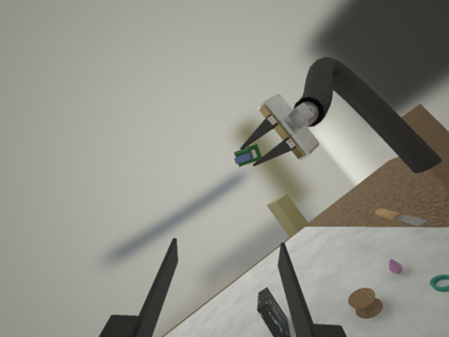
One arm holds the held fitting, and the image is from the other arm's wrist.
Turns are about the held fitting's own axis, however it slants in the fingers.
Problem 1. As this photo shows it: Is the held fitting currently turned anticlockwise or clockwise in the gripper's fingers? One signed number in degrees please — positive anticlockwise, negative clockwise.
-19
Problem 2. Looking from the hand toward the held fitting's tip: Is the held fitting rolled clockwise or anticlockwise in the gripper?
Anticlockwise
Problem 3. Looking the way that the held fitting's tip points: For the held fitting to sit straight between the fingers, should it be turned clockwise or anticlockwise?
Clockwise
